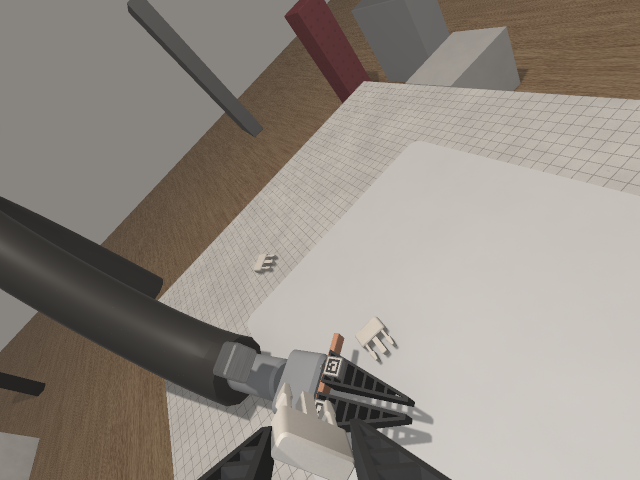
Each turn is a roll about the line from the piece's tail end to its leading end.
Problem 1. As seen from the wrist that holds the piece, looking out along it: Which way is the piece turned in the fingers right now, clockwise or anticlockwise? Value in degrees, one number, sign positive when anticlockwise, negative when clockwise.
-32
